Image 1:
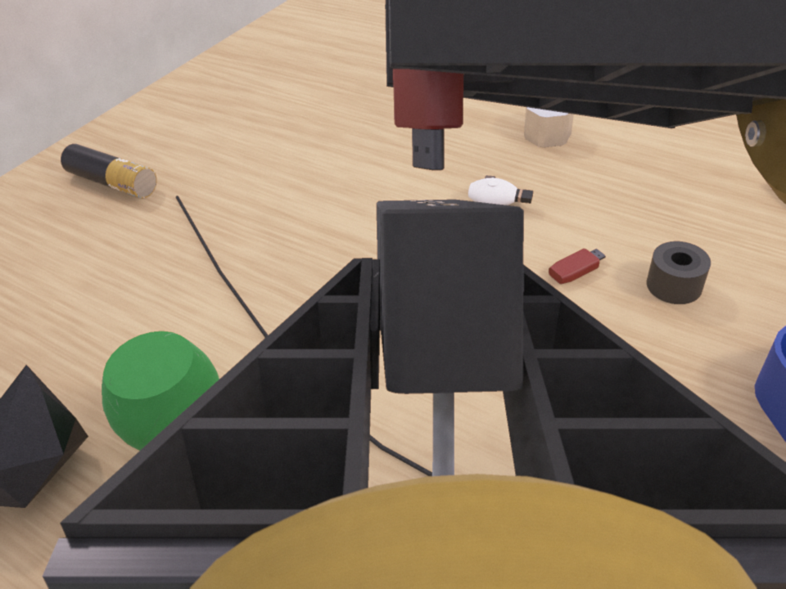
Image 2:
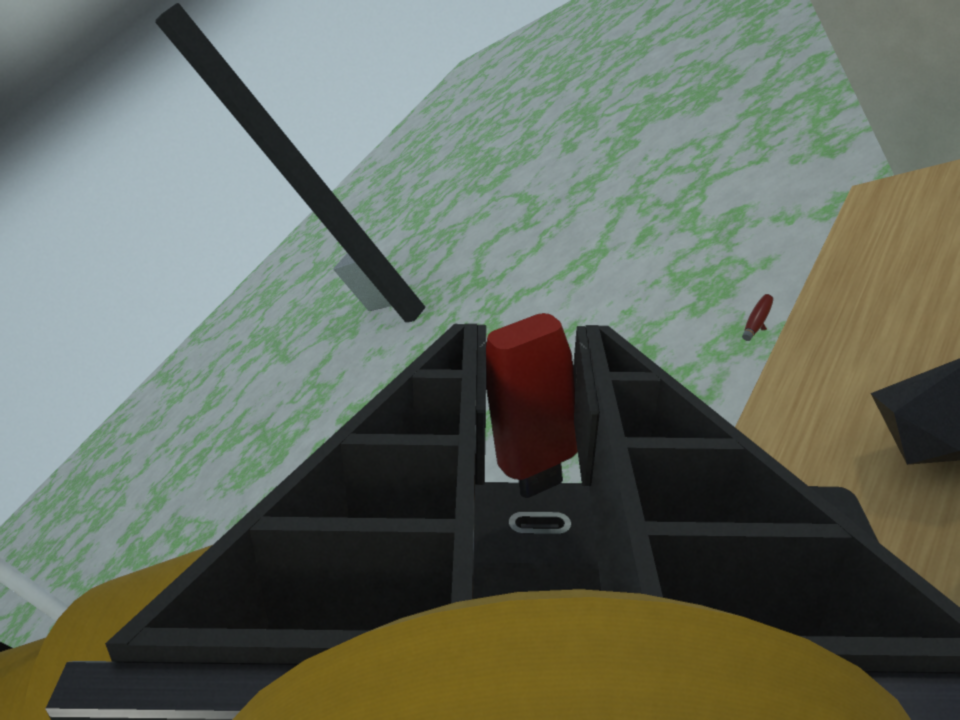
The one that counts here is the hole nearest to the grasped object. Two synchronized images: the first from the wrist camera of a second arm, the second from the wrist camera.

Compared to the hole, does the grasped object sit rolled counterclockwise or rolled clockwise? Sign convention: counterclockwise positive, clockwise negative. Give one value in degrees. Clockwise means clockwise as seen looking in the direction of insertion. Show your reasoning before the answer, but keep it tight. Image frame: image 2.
Across its leading end, its midline runs from (521, 496) to (561, 478)
Matched to the hole, that would run from (518, 489) to (565, 485)
So it's rolled about 27° counterclockwise
Answer: 27

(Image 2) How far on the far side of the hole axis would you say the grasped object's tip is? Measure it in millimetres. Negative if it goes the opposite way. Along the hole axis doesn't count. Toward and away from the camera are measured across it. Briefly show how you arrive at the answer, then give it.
Image 2: leading end at (541, 487), hole at (539, 522)
Image 1: leading end at (428, 168), hole at (442, 204)
Let g be the gap along the axis, d the offset away from image 2's camera, and s the offset to the right in image 2
s ≈ -0.1 mm
In image 2 it looks 6.1 mm out along the axis: 0.7 g + 0.71 d = 6.1
In image 1 it looks 6.3 mm out along the axis: 1.0 g + 0.02 s = 6.3
Solving: g = 6.3 mm, d = 2.4 mm
Answer: 2.4

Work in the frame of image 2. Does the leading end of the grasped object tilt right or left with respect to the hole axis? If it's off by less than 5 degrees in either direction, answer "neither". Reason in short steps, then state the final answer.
Leading end at (541, 487)
30 mm back along its center line: (526, 345)
If it were straight, that would be at (551, 345)
The difference has a component of 25.5 px left
At about 6.44 px/mm, that's 25.5 / 6.44 = 4.0 mm
Its rear end leans asin(4.0 / 30) = 8° that way, so its leading end points right
Answer: right

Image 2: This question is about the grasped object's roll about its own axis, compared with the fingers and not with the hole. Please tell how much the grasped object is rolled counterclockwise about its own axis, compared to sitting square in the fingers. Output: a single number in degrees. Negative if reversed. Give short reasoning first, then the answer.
Across its leading end, its midline runs from (521, 496) to (561, 478)
Square in the fingers, that would run from (518, 489) to (565, 485)
So it's rolled about 27° counterclockwise
Answer: 27
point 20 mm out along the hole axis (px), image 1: (441, 87)
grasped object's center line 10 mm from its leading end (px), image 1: (427, 109)
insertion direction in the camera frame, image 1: [0.02, 0.99, 0.15]
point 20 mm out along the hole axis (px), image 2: (545, 436)
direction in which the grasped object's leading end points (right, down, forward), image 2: [0.12, 0.82, 0.56]
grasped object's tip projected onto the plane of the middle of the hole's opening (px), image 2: (540, 513)
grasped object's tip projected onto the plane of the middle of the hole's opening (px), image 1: (428, 205)
